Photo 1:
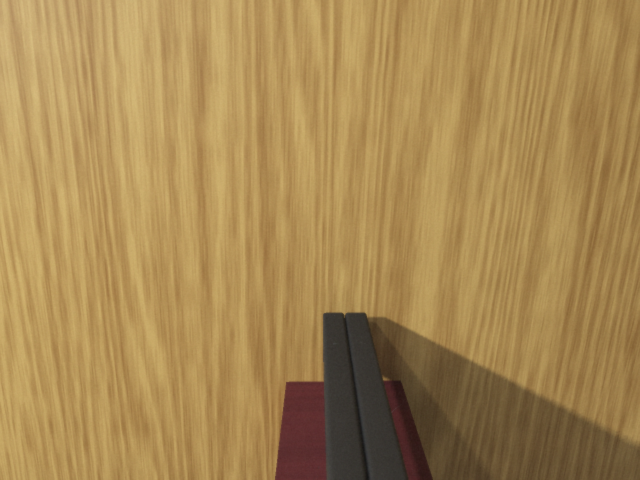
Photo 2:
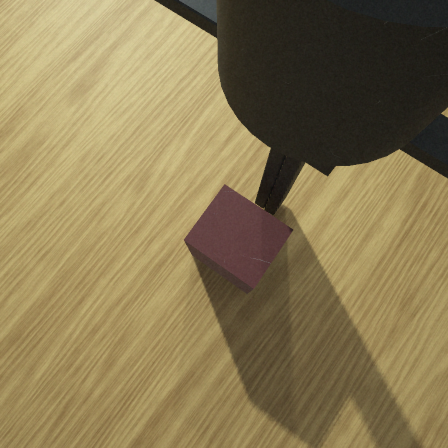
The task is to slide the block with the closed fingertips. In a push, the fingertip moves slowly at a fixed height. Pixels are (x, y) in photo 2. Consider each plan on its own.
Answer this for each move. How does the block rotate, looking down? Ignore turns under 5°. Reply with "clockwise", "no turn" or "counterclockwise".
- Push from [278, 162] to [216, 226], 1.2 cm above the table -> counterclockwise
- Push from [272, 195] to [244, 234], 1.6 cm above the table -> no turn
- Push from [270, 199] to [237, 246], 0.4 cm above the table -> no turn
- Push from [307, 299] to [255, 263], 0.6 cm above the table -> no turn
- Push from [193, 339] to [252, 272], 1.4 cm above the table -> counterclockwise
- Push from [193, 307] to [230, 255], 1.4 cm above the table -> no turn
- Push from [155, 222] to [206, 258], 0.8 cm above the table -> counterclockwise
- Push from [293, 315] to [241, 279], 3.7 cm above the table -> clockwise
